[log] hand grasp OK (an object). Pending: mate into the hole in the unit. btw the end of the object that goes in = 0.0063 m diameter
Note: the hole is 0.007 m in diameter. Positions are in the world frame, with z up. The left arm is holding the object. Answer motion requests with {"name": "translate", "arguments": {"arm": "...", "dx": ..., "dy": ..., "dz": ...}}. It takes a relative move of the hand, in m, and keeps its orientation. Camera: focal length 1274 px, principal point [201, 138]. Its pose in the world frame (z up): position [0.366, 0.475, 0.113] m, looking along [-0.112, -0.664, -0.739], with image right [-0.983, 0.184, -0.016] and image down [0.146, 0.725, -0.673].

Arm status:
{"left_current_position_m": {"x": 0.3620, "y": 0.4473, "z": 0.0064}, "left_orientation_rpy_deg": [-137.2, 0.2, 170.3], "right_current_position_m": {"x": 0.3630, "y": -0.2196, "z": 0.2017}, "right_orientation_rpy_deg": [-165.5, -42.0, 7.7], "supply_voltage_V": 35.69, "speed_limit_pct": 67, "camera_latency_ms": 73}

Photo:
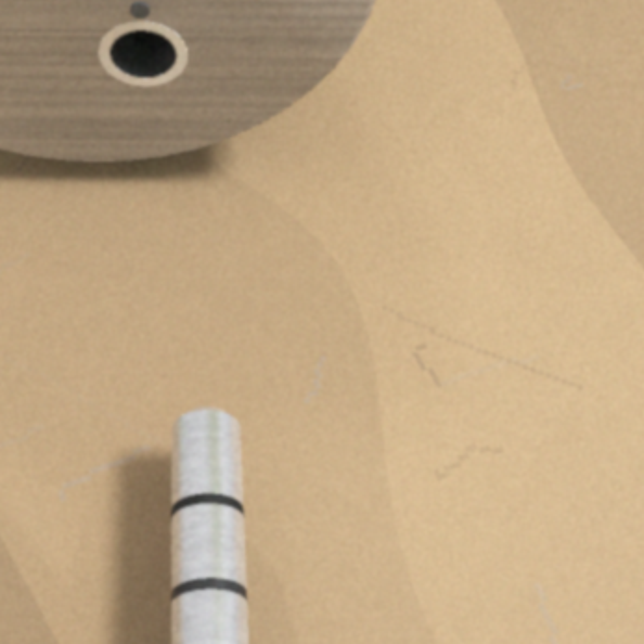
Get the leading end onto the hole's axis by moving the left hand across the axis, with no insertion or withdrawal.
{"name": "translate", "arguments": {"arm": "left", "dx": 0.0070, "dy": -0.0015, "dz": 0.0131}}
